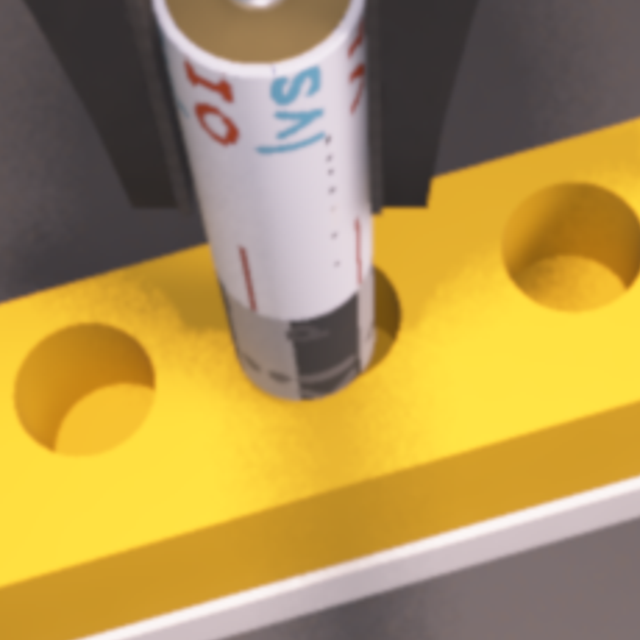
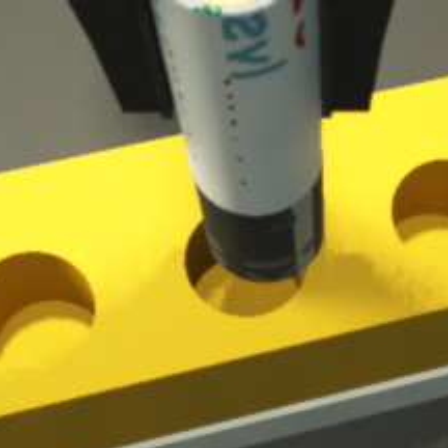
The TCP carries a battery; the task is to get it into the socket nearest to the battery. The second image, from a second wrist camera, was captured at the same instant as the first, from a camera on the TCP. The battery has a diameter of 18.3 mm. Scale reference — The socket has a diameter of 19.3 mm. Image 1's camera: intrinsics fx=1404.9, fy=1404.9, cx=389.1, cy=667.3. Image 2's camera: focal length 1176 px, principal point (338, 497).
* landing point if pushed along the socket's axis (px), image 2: (265, 236)

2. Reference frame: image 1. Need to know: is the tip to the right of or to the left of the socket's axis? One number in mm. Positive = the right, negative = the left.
-3.9

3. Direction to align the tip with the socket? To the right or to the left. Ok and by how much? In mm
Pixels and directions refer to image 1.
right, 3.9 mm
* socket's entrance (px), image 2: (246, 259)
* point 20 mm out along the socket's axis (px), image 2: (244, 197)

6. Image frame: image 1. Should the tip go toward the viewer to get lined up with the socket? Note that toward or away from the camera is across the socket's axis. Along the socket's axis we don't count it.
no

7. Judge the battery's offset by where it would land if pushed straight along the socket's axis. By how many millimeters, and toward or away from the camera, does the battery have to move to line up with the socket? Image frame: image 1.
3.2 mm away from the camera.
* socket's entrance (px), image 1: (329, 317)
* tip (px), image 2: (266, 229)
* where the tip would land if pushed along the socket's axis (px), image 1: (306, 346)
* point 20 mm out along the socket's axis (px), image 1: (311, 236)
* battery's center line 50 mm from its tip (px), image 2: (239, 27)
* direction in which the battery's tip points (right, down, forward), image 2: [0.00, 0.24, 0.97]
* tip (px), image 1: (303, 337)
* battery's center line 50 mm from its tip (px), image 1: (272, 92)
